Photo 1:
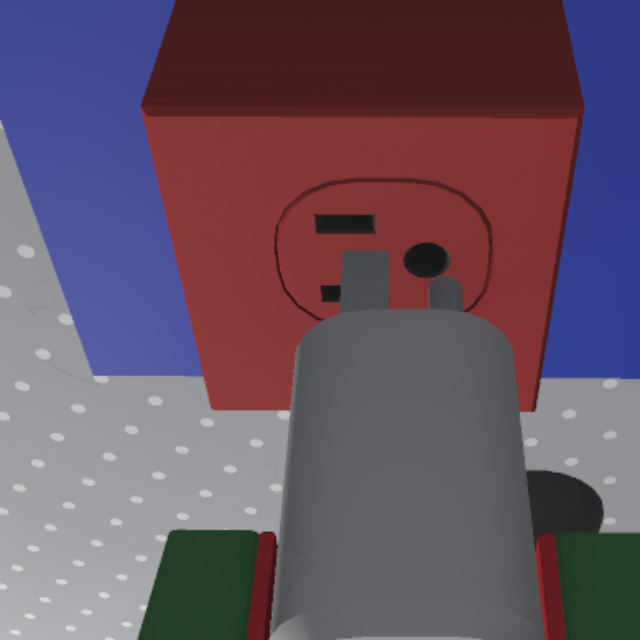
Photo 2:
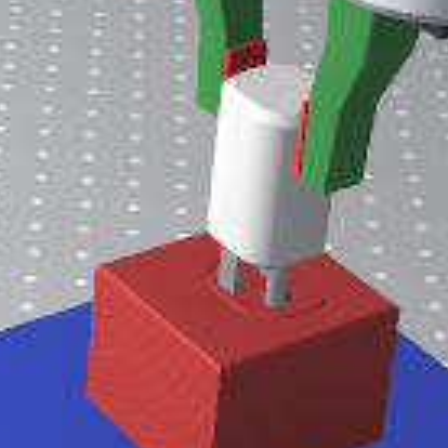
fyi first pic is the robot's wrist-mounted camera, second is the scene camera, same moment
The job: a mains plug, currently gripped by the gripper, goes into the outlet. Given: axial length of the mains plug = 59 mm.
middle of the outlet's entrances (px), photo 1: (384, 260)
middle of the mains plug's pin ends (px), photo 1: (403, 286)
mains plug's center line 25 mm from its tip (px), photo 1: (404, 422)
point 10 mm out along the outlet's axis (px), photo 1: (383, 310)
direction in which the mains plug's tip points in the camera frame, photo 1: [-0.01, -0.75, 0.66]
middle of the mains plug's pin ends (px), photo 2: (259, 293)
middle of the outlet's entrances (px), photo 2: (267, 284)
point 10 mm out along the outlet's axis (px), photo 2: (271, 251)
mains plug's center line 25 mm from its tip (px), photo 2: (269, 209)
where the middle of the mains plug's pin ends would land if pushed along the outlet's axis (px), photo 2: (259, 293)
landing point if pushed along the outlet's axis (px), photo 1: (403, 285)
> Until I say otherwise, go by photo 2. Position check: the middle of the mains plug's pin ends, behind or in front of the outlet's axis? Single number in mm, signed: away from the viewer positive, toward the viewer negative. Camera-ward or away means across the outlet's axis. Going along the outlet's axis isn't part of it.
-5.0
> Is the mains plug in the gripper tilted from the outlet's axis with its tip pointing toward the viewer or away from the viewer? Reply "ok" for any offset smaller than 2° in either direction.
ok
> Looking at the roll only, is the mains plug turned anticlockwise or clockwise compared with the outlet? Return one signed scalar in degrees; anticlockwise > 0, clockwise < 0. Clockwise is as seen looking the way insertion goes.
0
